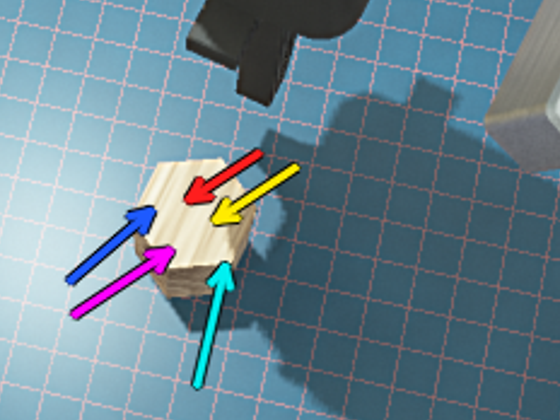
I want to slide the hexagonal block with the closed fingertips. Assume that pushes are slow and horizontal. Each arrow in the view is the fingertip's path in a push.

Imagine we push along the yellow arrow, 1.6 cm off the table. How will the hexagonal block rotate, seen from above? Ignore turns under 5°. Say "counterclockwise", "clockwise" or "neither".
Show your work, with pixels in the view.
The push goes from (295, 167) to (216, 220).
In the view, it goes mostly left.
The center of mass is at (192, 231).
The push's line passes through the center of mass.
Pushing left, through the center of mass, slides it with almost no turn.
Answer: neither
